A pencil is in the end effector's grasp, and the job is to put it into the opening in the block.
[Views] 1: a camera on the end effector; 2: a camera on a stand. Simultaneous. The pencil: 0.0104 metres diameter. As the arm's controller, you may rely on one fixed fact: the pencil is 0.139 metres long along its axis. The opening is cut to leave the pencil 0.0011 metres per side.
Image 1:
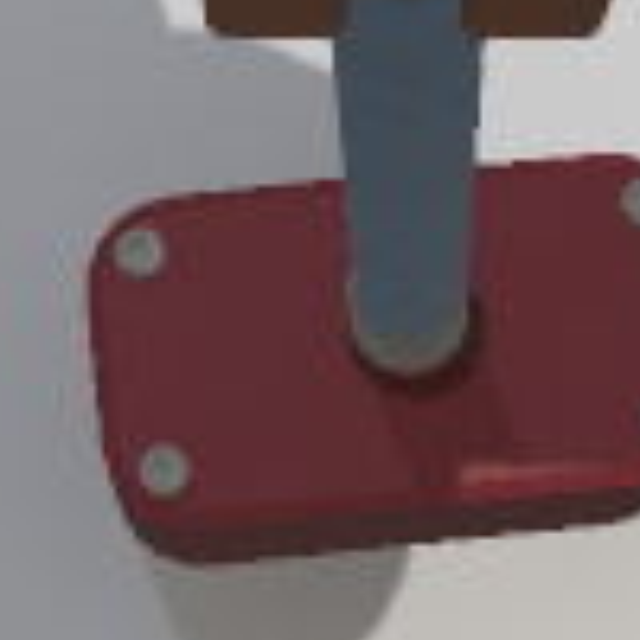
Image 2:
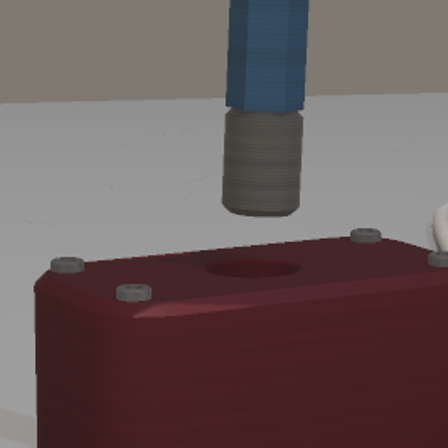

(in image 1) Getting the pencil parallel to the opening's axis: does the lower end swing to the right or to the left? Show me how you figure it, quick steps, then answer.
Lower end at (408, 317)
50 mm back along its center line: (406, 189)
If it were straight, that would be at (437, 190)
The difference has a component of 30.3 px to the left
At about 13.54 px/mm, that's 30.3 / 13.54 = 2.2 mm
Its rear end leans asin(2.2 / 50) = 3° that way, so its lower end points to the right
So: Left
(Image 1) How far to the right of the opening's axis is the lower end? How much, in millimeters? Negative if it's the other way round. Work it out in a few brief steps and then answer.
Lower end at (408, 317), opening at (417, 330)
Gap along the axis ≈ 7.4 mm
Pushed straight in, it lands at (404, 333)
Its miss has a component of 13.3 px to the left
Scale that way ≈ 10.97 px/mm
Offset = 13.3 / 10.97 = 1.2 mm
So: -1.2
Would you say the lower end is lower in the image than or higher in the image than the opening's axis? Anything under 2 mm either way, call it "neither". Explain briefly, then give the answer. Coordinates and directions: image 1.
Lower end at (408, 317), opening at (417, 330)
Gap along the axis ≈ 7.4 mm
Pushed straight in, it lands at (404, 333)
Its miss has a component of 2.7 px toward the bottom of the picture
Scale that way ≈ 10.74 px/mm
Offset = 2.7 / 10.74 = 0.3 mm
So: neither
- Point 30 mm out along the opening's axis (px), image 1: (434, 263)
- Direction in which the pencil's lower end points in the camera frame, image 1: [0.04, 0.01, 1.00]
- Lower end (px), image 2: (260, 212)
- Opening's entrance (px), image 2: (252, 267)
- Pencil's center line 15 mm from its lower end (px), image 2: (265, 100)
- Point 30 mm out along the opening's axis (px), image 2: (252, 42)
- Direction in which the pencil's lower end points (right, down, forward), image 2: [-0.05, 0.98, 0.18]
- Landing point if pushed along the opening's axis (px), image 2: (260, 266)
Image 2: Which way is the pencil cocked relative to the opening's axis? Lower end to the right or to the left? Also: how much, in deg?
2° left
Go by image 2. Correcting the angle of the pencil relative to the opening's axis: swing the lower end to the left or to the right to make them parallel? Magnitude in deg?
2° right
